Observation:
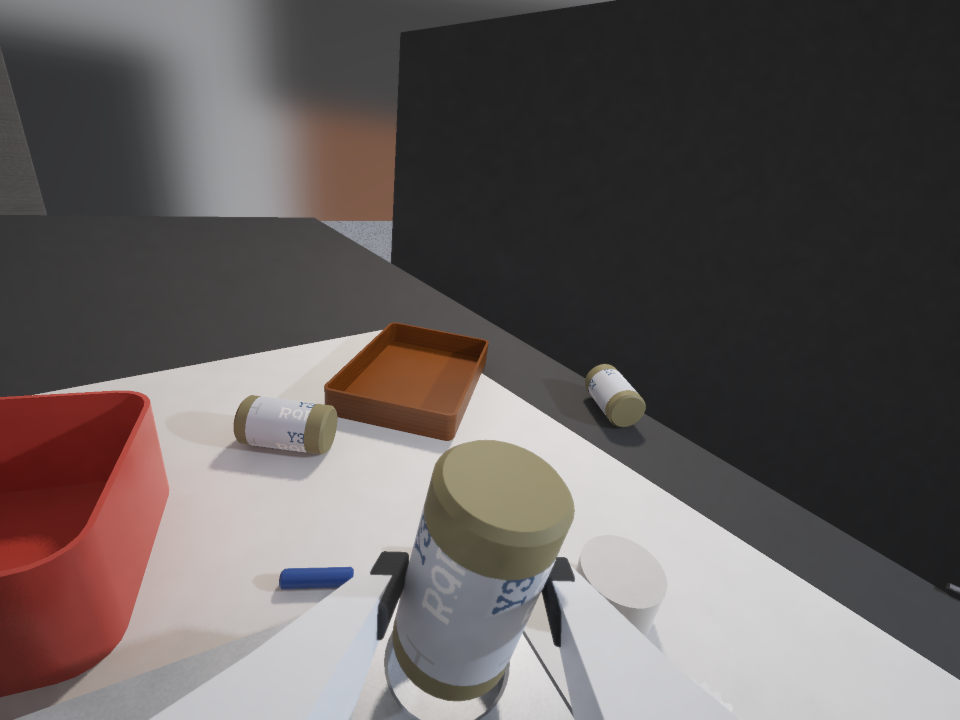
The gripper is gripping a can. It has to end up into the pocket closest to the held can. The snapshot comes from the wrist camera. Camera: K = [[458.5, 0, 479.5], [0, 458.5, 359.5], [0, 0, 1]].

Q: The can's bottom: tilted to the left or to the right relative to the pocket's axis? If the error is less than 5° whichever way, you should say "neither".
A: Left

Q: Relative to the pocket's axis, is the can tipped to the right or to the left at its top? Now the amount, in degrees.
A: Right, 7°

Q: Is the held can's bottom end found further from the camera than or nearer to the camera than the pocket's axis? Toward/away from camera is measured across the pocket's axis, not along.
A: Nearer

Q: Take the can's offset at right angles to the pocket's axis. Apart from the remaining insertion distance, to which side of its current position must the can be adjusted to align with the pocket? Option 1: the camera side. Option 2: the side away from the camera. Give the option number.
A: 2
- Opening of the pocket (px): (447, 655)
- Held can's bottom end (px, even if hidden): (450, 639)
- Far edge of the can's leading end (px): (457, 593)
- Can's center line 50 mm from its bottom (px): (496, 508)
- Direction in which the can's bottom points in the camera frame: [-0.24, 0.87, 0.43]
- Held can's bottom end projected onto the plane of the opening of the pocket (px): (446, 664)
